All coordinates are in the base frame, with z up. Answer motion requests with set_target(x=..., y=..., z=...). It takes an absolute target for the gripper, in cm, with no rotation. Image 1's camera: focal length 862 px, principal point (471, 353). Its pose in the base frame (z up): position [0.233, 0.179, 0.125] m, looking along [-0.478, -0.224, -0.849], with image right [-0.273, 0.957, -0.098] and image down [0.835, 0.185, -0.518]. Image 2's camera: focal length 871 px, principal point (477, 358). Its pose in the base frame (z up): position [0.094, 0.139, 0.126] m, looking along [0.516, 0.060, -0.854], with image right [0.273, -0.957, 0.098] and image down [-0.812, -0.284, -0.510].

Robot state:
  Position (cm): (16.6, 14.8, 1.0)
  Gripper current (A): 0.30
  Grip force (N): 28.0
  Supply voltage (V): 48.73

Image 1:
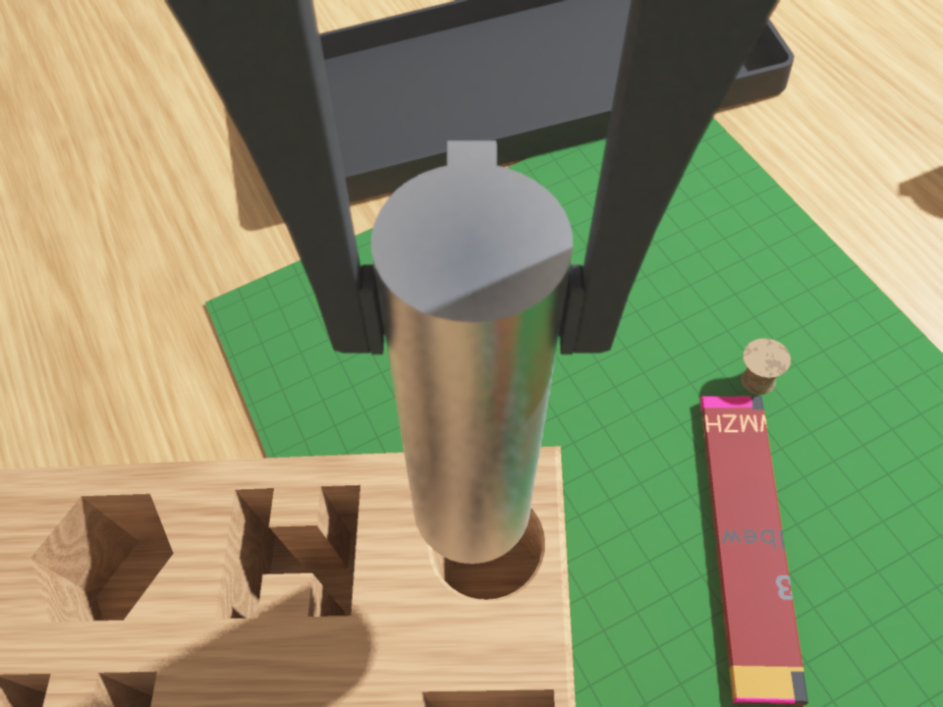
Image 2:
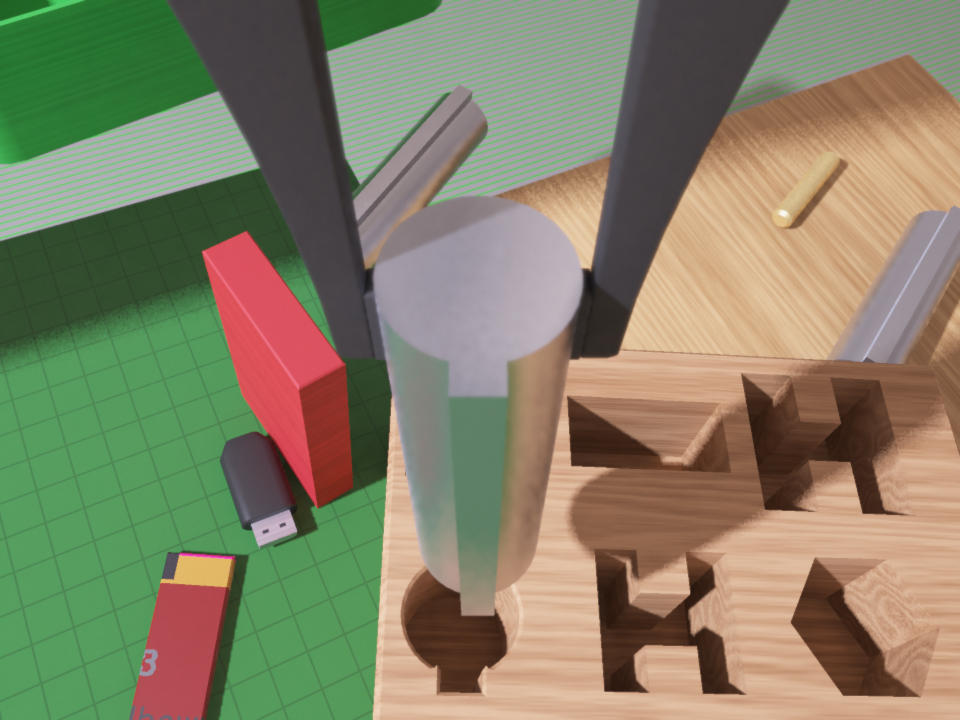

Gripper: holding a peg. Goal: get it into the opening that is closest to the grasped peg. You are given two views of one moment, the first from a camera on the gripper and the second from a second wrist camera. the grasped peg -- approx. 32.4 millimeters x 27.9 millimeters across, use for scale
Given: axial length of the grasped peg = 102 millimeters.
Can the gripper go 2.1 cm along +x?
set_target(x=18.7, y=14.8, z=1.0)
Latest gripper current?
0.30 A
